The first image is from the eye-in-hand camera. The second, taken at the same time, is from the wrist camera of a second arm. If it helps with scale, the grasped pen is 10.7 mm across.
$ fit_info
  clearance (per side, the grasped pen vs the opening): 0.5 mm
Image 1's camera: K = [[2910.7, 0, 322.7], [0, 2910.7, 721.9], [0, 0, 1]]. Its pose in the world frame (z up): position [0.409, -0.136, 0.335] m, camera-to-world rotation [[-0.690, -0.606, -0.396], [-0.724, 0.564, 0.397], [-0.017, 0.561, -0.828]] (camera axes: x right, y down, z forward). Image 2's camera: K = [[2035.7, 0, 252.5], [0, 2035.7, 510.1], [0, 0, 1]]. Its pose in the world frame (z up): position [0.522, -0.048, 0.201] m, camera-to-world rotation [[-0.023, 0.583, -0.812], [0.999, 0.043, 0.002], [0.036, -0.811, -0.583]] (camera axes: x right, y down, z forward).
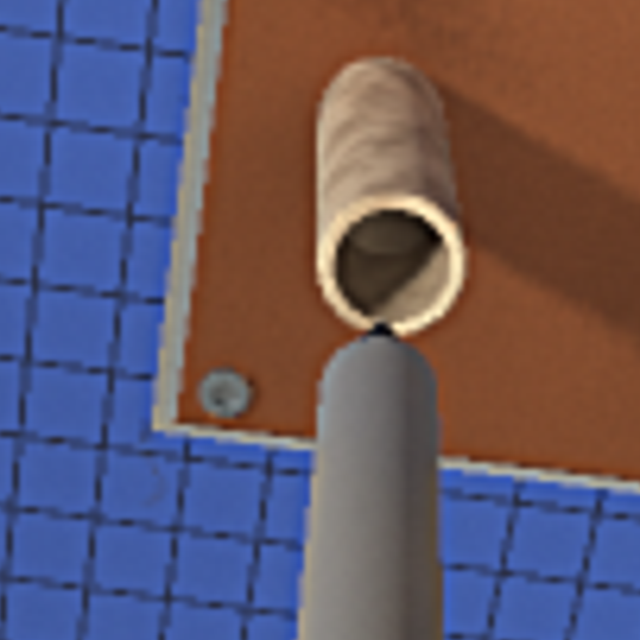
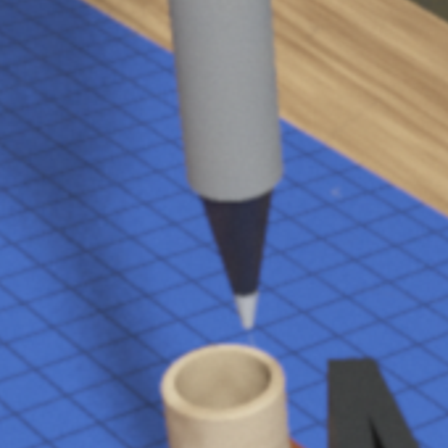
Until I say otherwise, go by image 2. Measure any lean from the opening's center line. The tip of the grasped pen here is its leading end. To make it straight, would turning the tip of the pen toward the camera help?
Yes
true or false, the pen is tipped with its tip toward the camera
false
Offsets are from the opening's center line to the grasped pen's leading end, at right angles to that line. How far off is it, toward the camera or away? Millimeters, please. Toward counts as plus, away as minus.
-2 mm
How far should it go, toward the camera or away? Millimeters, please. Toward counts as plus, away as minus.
+2 mm
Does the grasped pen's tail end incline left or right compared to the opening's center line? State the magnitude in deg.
Right, 0.1°
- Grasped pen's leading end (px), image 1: (381, 323)
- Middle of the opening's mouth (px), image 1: (392, 266)
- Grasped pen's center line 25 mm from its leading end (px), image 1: (378, 407)
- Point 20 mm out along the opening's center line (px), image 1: (397, 332)
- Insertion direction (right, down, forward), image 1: [0.00, -0.44, 0.90]
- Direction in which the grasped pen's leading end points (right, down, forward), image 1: [0.03, -0.42, 0.91]
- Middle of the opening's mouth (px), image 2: (222, 379)
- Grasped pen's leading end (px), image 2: (247, 325)
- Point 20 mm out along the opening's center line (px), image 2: (208, 236)
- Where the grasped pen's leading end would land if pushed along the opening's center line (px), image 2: (251, 368)
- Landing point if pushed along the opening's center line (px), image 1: (380, 303)
